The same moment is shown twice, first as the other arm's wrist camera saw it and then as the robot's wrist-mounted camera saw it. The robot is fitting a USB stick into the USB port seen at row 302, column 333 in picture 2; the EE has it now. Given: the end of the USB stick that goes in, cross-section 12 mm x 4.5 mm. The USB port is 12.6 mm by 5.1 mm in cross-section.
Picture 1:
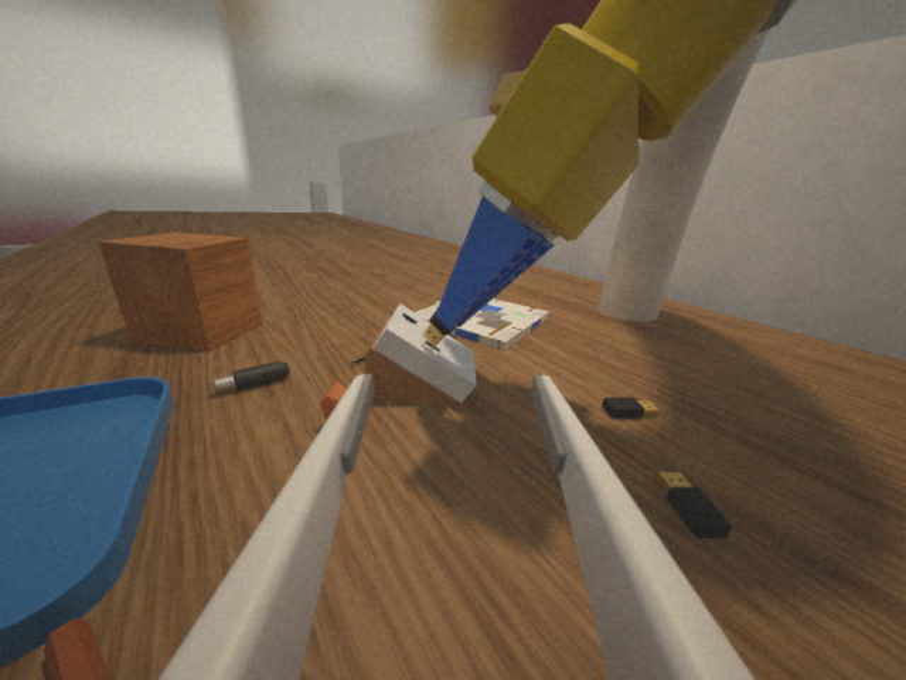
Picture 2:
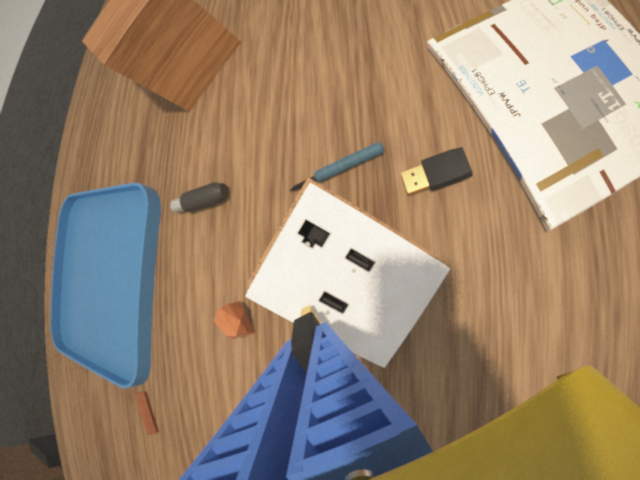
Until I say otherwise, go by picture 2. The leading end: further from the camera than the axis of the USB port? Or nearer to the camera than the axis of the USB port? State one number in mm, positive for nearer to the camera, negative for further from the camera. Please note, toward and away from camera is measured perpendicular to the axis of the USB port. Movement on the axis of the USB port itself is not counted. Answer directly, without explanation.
-3.0
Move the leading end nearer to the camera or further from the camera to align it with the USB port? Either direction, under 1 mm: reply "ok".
nearer
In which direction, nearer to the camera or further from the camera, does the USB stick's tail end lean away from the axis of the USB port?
further
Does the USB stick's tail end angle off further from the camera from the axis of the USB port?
yes
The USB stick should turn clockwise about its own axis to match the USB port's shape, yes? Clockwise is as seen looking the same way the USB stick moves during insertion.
no
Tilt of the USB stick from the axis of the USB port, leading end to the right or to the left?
right
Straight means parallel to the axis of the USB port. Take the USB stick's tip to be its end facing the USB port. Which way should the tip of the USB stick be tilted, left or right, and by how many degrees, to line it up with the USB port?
Left, 3 degrees
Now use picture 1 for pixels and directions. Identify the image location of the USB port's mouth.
(432, 346)
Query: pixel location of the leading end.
(429, 340)
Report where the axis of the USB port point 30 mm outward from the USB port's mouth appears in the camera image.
(456, 314)
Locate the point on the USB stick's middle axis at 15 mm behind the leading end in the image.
(441, 324)
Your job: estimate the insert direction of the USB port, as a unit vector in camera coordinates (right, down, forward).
[-0.57, 0.75, 0.33]
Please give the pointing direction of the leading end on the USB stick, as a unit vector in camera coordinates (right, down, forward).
[-0.58, 0.71, 0.40]
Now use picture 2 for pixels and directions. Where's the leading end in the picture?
(312, 317)
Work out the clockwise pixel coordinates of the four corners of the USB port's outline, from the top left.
(324, 291), (348, 304), (342, 313), (318, 300)
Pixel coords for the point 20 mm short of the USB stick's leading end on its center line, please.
(312, 340)
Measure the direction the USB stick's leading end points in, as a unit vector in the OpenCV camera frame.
[-0.01, -0.23, 0.97]
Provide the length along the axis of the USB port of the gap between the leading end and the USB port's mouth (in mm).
6.1 mm
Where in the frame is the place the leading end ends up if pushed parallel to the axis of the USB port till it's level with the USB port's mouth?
(312, 312)
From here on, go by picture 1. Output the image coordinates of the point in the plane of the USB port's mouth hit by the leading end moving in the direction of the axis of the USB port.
(424, 346)
